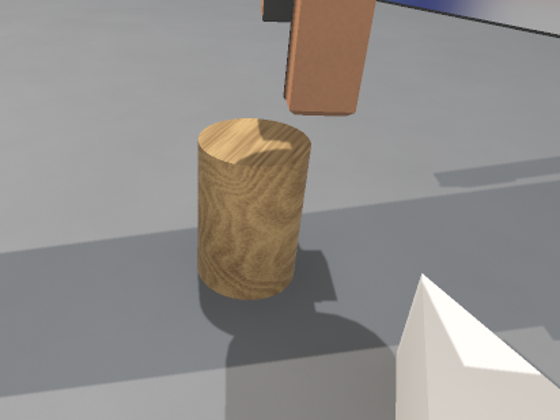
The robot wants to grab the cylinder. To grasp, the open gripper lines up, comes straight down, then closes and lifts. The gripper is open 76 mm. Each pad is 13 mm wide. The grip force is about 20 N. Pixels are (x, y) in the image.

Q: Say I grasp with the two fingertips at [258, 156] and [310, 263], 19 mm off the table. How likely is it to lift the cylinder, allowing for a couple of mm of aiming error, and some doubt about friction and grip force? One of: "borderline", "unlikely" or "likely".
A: unlikely
